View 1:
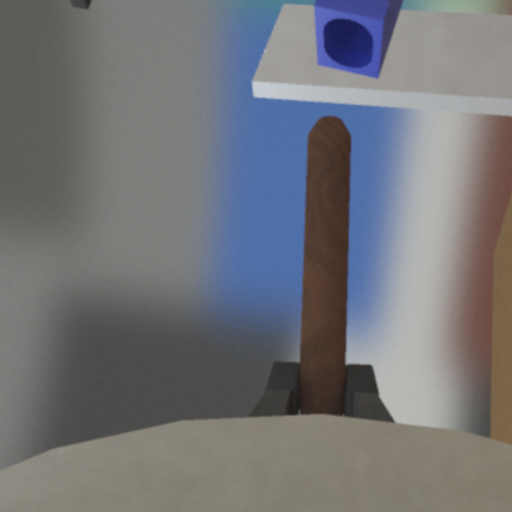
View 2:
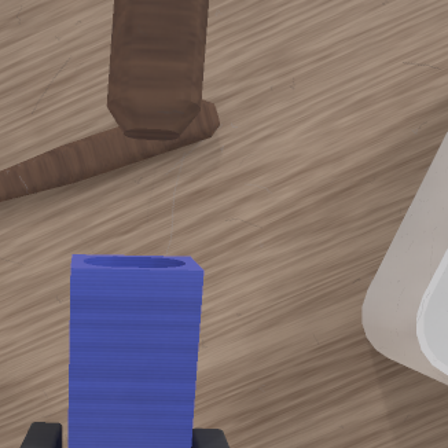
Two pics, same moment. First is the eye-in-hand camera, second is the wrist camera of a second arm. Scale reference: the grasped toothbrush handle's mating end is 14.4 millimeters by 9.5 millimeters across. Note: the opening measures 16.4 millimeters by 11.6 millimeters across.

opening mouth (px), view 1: (348, 44)
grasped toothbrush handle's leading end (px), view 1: (329, 125)
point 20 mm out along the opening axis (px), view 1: (322, 122)
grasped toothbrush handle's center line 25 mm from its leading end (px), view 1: (326, 232)
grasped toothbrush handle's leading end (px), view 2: (151, 134)
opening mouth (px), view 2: (134, 262)
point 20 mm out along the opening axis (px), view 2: (139, 129)
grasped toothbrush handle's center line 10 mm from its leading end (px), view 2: (156, 68)
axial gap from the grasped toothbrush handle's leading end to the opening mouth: 19.3 mm
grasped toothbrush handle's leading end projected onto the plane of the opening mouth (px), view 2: (145, 260)
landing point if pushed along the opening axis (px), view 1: (354, 51)
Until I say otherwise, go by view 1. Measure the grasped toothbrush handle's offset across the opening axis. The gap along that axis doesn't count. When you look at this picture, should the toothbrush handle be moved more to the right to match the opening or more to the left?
left
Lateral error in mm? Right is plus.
1.8 mm
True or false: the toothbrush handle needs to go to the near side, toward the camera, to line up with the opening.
True
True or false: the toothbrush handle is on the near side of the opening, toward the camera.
False
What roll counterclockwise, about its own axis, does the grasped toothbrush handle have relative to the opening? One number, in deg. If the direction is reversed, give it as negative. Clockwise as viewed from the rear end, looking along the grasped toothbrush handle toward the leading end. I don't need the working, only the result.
-2
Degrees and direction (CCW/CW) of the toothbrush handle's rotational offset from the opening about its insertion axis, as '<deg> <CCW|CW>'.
2 CW
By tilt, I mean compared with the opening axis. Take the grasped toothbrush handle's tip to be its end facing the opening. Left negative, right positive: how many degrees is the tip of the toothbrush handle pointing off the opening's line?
-15°
